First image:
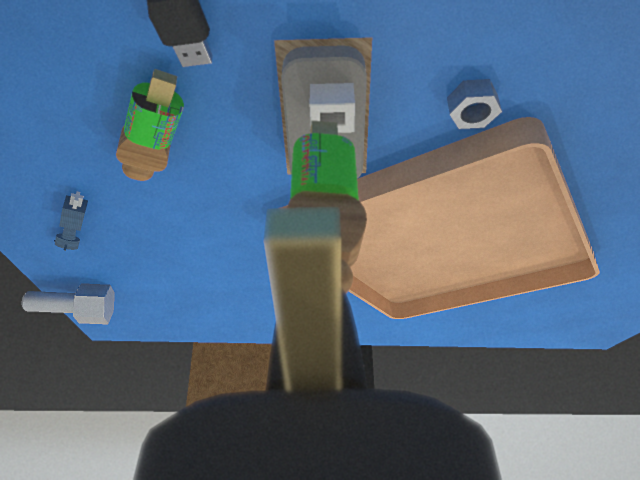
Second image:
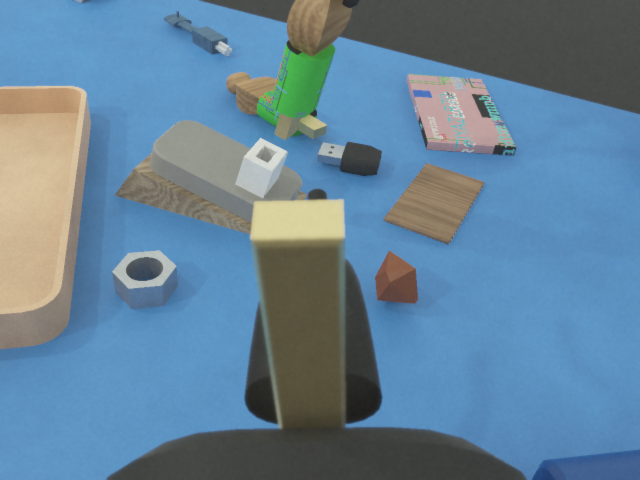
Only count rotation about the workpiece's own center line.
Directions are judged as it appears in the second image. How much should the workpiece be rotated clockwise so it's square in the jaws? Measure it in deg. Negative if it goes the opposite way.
-8
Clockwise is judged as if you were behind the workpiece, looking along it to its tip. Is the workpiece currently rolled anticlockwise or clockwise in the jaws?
Clockwise
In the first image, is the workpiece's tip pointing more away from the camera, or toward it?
Away
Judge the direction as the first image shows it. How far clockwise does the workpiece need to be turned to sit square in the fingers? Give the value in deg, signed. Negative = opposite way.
-8
